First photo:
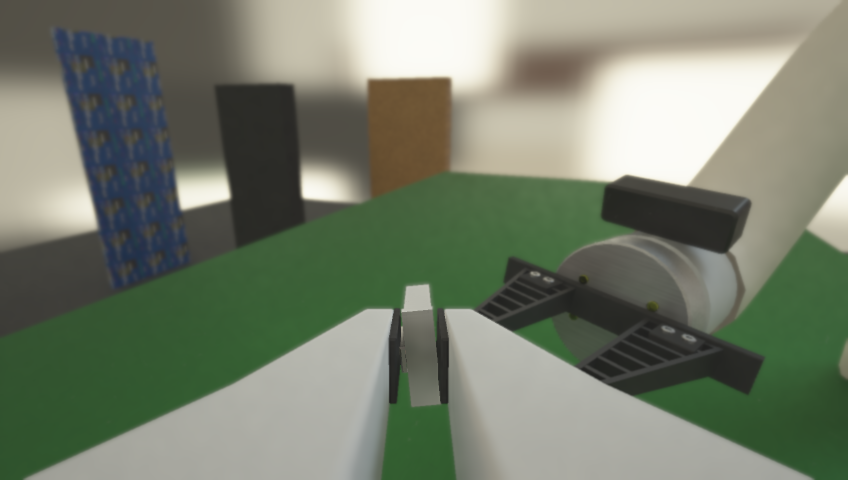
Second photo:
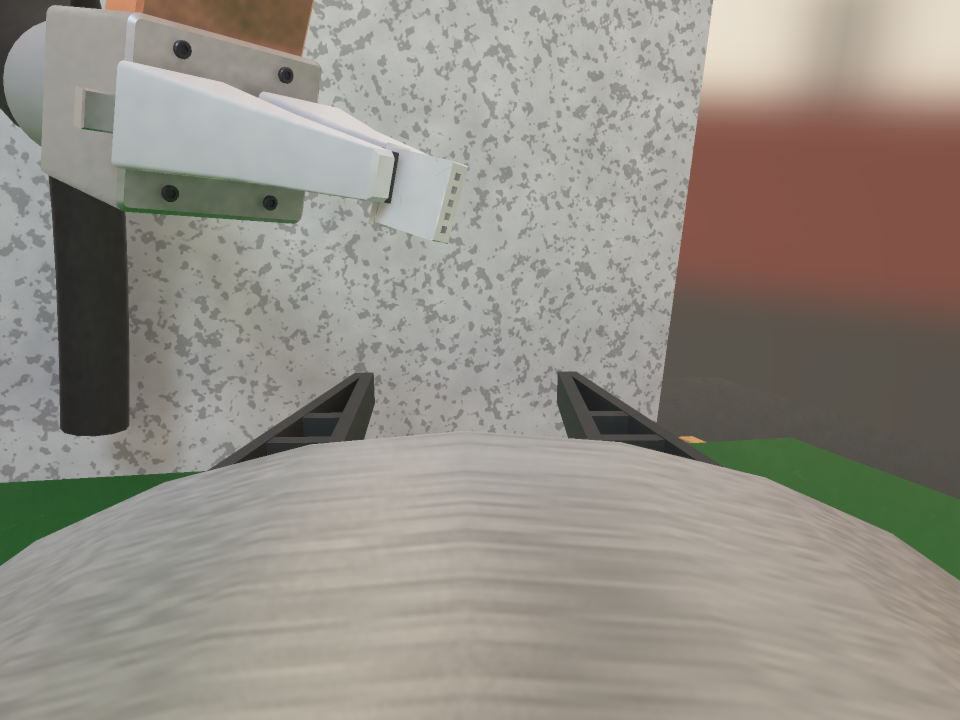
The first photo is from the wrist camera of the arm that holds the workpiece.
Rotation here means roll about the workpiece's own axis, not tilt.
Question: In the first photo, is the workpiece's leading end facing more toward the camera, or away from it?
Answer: away

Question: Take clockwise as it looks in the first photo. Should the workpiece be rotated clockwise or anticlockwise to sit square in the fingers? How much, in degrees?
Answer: clockwise, 6°

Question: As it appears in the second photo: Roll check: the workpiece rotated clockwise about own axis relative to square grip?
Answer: yes
